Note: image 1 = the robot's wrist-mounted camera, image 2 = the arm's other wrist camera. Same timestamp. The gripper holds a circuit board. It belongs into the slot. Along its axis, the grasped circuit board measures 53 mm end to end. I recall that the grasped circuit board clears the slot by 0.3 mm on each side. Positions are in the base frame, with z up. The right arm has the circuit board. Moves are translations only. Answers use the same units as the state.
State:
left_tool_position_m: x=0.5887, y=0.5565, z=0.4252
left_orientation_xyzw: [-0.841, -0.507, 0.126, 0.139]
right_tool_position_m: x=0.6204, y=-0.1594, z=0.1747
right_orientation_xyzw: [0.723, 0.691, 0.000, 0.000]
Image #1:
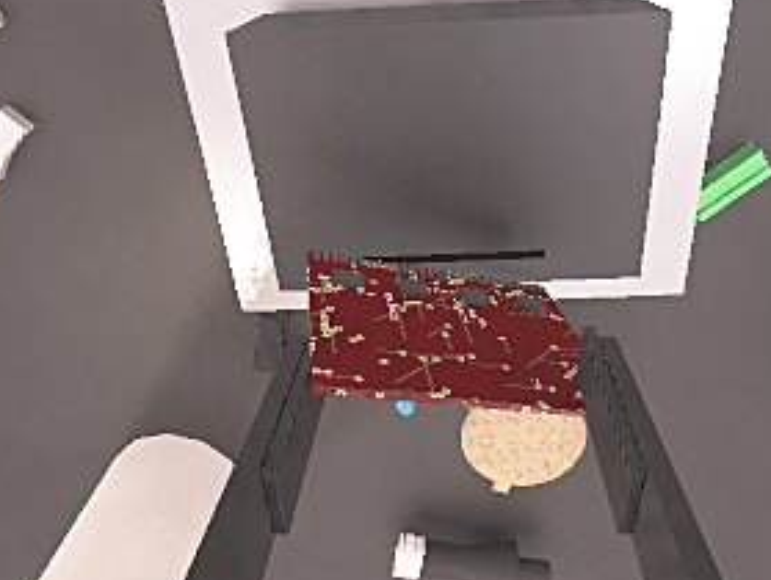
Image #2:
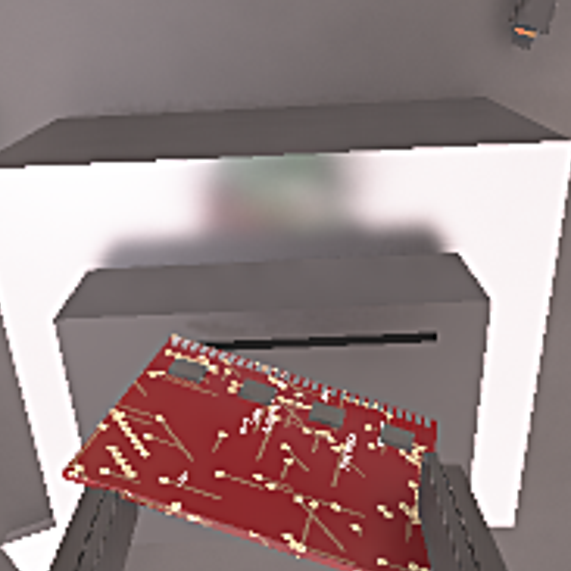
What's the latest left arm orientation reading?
[-0.841, -0.507, 0.126, 0.139]
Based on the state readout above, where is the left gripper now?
x=0.5887, y=0.5565, z=0.4252
